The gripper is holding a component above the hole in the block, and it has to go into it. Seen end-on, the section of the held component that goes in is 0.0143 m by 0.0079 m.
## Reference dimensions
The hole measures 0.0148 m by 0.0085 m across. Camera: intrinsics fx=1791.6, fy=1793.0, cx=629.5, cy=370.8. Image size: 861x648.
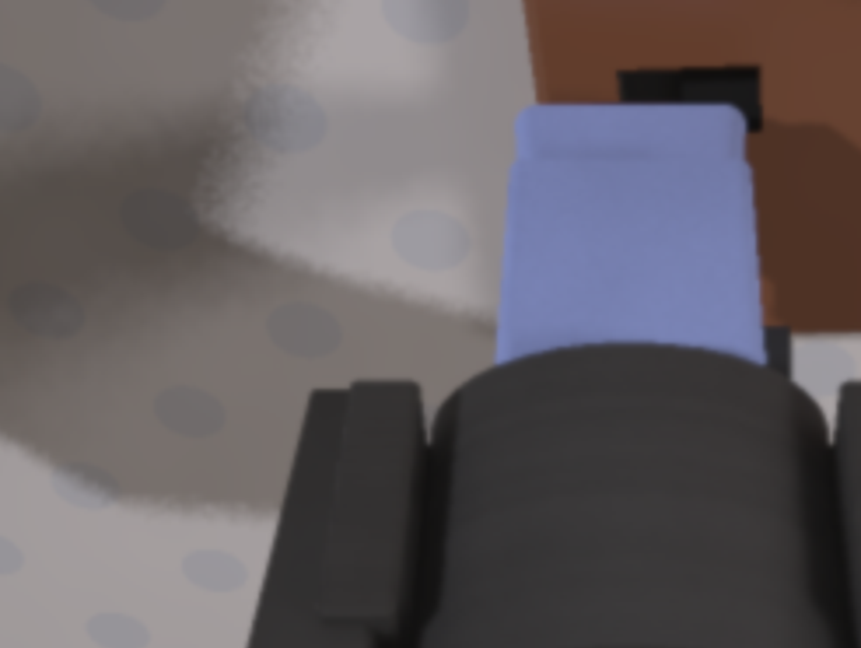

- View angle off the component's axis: 38.0 degrees
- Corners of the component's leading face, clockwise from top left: [597, 101], [662, 101], [661, 130], [598, 130]
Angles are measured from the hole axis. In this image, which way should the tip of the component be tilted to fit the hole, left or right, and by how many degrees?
Right, 2.9 degrees
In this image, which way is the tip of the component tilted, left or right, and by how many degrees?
Left, 2.9 degrees
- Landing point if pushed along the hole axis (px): [631, 98]
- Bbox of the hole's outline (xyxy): [615, 64, 763, 137]
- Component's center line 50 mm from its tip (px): [629, 489]
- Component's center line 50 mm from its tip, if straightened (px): [600, 470]
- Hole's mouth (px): [690, 101]
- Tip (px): [629, 116]
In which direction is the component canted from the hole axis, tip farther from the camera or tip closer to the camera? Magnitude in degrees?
Closer, 2.5 degrees
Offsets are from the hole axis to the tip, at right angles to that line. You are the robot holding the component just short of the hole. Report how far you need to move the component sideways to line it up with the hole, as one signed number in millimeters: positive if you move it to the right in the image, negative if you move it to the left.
+6 mm
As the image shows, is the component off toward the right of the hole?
No
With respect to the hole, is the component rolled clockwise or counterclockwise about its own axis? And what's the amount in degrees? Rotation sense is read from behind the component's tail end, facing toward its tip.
Clockwise, 4.6 degrees
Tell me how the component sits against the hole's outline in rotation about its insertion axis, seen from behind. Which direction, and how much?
Clockwise, 4.6 degrees
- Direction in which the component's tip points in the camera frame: [0.00, -0.72, 0.69]
